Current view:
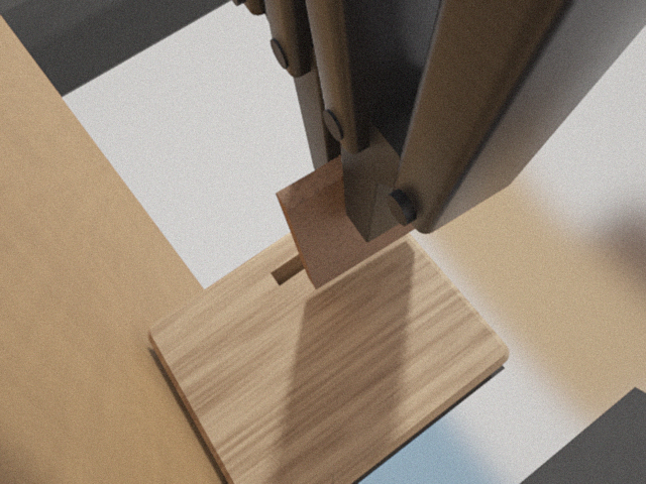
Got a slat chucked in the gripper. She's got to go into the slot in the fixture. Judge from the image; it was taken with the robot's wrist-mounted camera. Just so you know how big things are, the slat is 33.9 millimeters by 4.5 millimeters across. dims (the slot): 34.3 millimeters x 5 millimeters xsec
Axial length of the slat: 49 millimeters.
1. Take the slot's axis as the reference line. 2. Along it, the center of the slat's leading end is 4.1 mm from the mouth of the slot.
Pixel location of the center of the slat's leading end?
(363, 252)
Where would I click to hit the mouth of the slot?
(323, 246)
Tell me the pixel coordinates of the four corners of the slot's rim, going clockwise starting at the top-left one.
(270, 273), (365, 208), (375, 220), (279, 286)
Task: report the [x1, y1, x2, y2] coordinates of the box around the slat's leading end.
[307, 215, 417, 290]
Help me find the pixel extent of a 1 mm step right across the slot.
3.4
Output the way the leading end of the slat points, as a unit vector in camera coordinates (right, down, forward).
[0.10, 0.38, 0.92]
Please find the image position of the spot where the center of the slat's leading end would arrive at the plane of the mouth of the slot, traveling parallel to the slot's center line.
(363, 257)
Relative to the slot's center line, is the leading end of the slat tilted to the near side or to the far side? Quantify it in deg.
near side, 1 degree
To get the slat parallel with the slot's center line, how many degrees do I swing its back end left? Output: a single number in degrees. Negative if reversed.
-1
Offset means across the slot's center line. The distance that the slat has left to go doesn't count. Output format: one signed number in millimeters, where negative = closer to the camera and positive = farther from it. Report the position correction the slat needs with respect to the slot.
5.0
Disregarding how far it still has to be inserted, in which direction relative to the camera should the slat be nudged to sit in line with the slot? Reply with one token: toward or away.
away
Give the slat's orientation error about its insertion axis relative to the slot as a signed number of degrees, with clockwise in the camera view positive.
4°
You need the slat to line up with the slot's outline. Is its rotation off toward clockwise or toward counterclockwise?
It's off toward clockwise.
